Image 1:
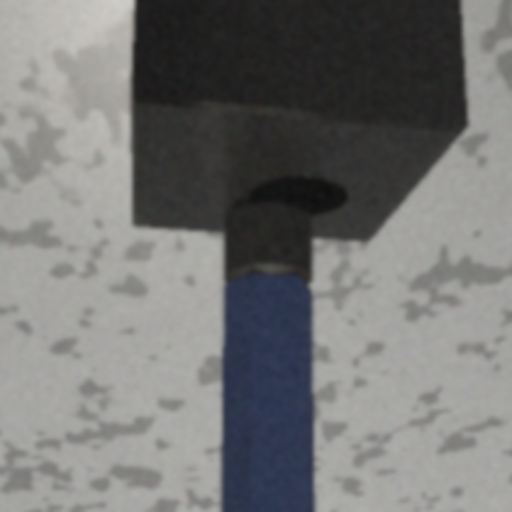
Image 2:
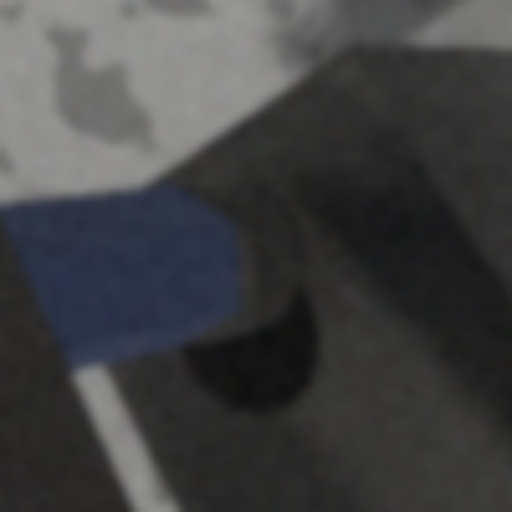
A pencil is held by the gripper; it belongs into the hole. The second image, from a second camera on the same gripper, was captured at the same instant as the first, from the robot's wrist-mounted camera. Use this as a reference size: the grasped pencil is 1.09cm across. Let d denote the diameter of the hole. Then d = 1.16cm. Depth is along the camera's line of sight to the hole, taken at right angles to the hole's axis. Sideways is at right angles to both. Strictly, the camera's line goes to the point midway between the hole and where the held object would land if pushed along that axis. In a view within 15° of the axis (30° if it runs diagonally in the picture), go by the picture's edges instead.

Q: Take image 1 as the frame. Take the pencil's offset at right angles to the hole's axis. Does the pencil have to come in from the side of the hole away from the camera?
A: Yes
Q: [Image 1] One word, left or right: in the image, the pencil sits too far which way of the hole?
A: left
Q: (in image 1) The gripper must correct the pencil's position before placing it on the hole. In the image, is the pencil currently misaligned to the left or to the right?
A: To the left
